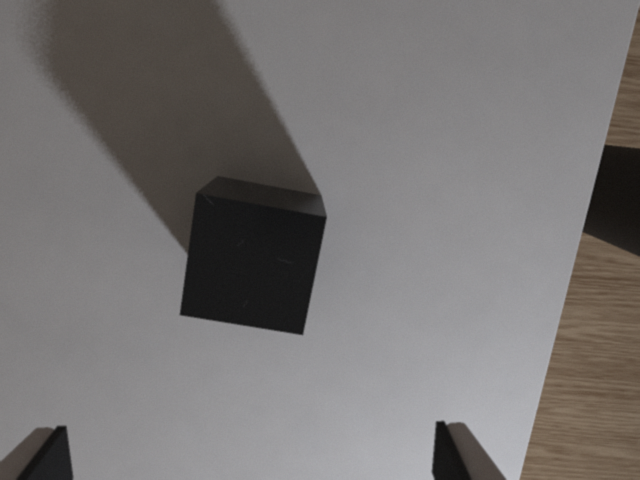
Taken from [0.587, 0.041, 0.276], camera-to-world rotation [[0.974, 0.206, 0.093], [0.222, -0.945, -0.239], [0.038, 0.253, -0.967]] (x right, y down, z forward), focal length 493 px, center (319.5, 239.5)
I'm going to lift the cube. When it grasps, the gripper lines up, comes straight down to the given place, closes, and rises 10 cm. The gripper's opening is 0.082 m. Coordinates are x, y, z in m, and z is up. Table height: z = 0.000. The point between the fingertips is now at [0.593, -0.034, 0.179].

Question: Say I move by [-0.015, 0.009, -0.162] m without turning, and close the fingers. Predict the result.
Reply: It's held firmly, and lifts cleanly.
